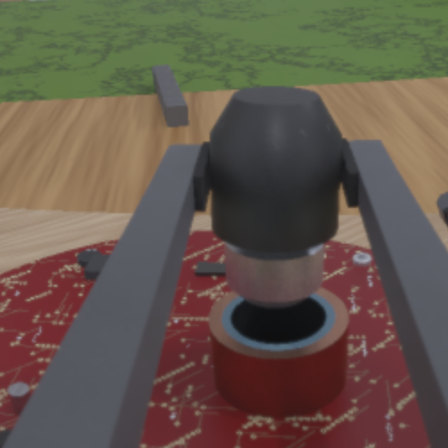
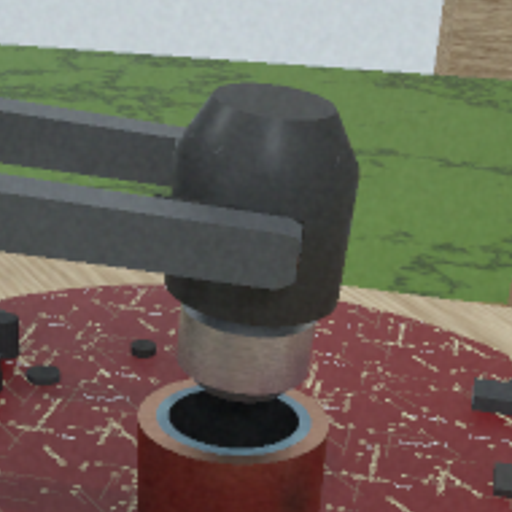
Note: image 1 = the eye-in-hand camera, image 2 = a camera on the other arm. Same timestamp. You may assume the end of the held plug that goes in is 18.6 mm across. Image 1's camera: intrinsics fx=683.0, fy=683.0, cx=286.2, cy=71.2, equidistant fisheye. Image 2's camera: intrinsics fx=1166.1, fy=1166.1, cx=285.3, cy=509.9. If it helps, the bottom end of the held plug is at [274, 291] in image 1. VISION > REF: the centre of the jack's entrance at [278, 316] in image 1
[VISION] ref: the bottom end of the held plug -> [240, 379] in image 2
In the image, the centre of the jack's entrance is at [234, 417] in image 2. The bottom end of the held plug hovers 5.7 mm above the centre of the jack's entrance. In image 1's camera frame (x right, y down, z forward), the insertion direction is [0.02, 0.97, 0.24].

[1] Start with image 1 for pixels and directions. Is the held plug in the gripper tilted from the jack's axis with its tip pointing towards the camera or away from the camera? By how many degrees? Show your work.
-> Tip at [274, 291]
30 mm back along its center line: [275, 143]
If it were straight, that would be at [269, 146]
The difference has a component of 3.6 px away from the camera
At about 1.94 px/mm, that's 3.6 / 1.94 = 1.9 mm
Its top leans asin(1.9 / 30) = 4° that way, so its tip points towards the camera
Answer: Towards, 4°
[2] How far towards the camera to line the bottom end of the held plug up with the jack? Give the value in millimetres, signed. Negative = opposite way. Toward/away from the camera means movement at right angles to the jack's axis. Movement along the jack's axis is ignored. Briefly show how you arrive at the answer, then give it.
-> Image 1: tip at [274, 291], jack at [278, 316]
Image 2: tip at [240, 379], jack at [234, 417]
Let g be the gap along the axis, d the offset away from image 1's camera, and s the offset to the right in image 1
s ≈ -0.7 mm
In image 1 it looks 5.0 mm out along the axis: 0.82 g + 0.57 d = 5.0
In image 2 it looks 0.6 mm across the axis (right is positive): 0.99 d - 0.11 s = 0.6
Solving: g = 5.7 mm, d = 0.5 mm
Answer: +0.5
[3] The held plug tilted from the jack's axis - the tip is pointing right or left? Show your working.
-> Tip at [274, 291]
30 mm back along its center line: [275, 143]
If it were straight, that would be at [269, 146]
The difference has a component of 6.3 px right
At about 5.64 px/mm, that's 6.3 / 5.64 = 1.1 mm
Its top leans asin(1.1 / 30) = 2° that way, so its tip points left
Answer: Left
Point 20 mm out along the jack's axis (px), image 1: [275, 227]
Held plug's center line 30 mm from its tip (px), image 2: [266, 171]
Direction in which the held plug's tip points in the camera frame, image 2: [-0.13, 0.82, 0.56]
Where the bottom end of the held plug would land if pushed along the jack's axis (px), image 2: [238, 415]
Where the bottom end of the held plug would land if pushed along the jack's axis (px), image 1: [275, 315]
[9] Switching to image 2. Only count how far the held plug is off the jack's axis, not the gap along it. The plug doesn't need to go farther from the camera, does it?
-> No, it doesn't.
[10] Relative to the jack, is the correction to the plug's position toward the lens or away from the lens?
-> Toward the lens
